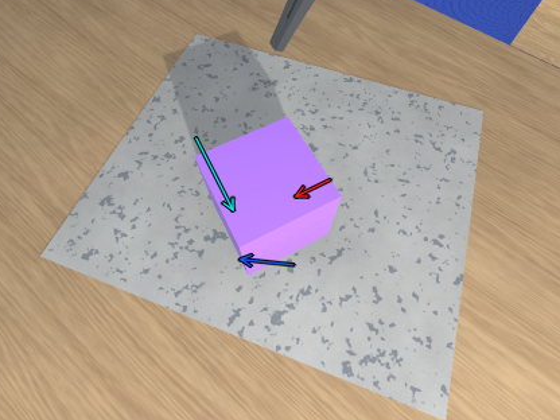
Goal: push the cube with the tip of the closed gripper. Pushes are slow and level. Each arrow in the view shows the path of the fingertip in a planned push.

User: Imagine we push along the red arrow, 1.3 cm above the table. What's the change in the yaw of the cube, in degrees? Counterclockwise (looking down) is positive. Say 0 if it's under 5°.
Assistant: 0
